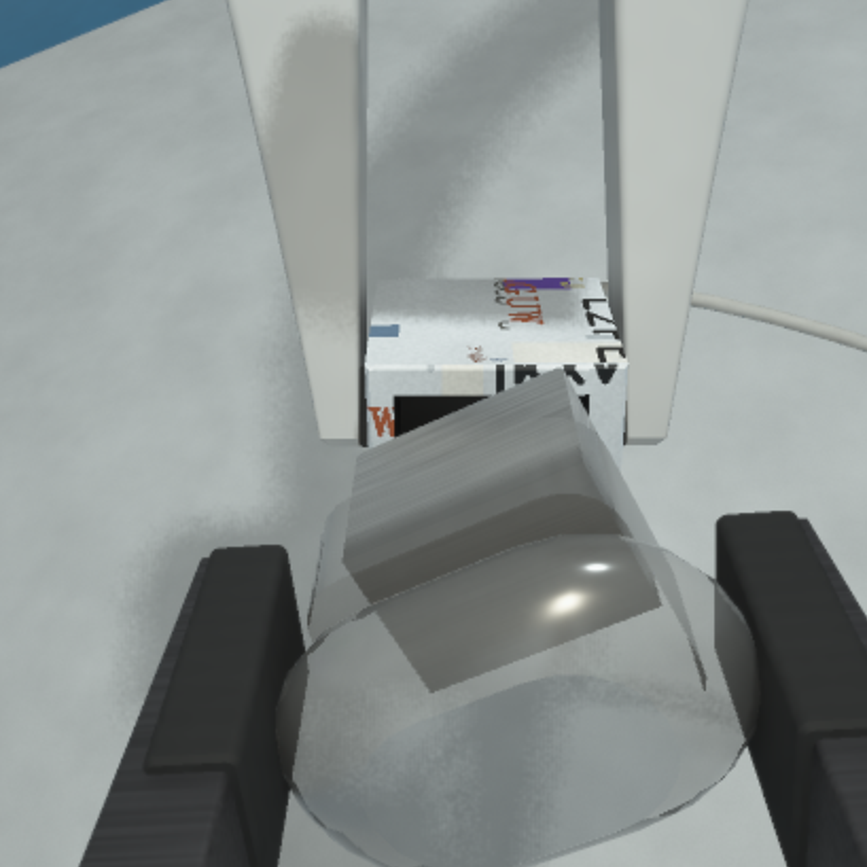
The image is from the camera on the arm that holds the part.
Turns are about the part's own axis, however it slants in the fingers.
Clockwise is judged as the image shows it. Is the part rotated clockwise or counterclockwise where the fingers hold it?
counterclockwise
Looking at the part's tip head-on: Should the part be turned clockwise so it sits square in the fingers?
no
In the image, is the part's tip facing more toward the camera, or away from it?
away
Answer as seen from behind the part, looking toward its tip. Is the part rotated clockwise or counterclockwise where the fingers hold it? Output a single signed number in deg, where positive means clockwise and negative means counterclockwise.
-22
